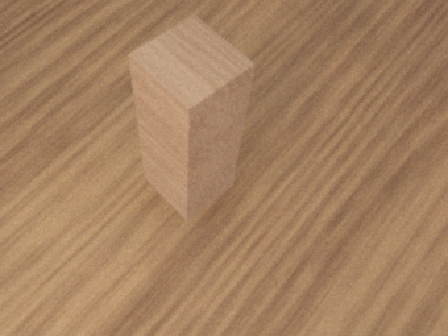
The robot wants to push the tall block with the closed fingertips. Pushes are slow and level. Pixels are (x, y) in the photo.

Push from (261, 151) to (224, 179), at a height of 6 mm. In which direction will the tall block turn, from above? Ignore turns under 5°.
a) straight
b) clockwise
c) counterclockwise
b
